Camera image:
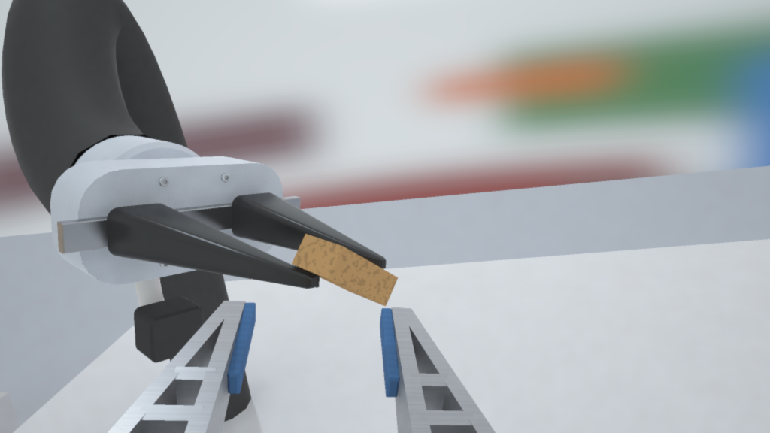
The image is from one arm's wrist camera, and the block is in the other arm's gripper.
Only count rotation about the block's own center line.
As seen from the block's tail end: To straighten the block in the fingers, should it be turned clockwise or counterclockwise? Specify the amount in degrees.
Clockwise, 30°
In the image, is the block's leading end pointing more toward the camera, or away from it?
Toward
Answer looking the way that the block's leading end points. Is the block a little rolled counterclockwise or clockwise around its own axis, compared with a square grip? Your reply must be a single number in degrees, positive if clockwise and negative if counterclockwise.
-30
